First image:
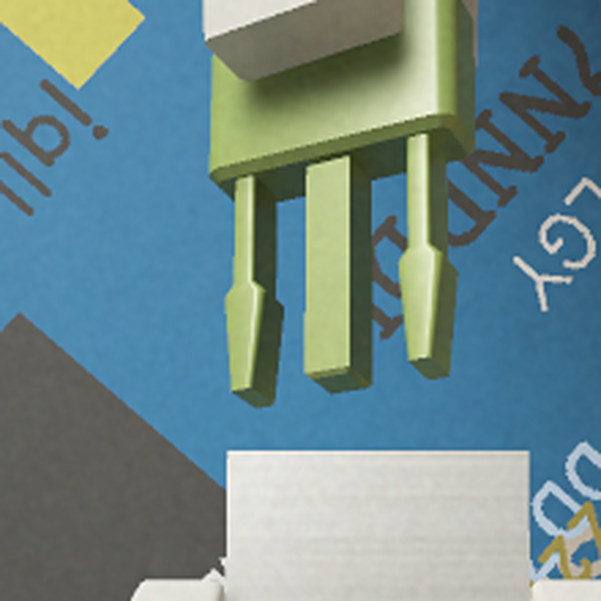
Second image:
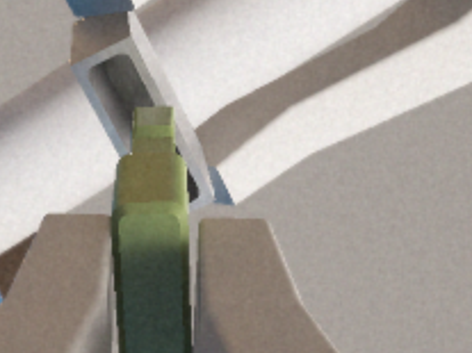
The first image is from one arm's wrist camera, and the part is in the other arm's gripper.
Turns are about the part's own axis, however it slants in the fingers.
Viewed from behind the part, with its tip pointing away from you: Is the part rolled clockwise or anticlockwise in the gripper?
anticlockwise

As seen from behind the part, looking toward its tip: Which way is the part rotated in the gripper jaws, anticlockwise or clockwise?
anticlockwise

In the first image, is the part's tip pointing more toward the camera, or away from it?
toward

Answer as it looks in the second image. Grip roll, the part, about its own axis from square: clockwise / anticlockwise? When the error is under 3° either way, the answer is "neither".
anticlockwise

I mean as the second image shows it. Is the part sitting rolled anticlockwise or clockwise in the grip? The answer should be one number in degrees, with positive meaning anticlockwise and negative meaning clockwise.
4
